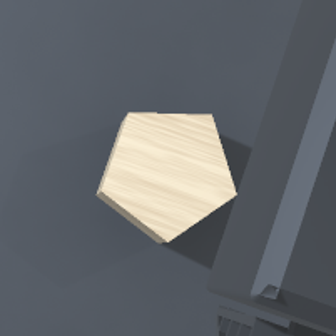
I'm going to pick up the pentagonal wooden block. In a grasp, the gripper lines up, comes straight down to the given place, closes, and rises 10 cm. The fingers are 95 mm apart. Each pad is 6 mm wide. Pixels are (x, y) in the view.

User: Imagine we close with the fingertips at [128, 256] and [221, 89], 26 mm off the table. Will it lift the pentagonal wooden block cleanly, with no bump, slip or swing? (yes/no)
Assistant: yes
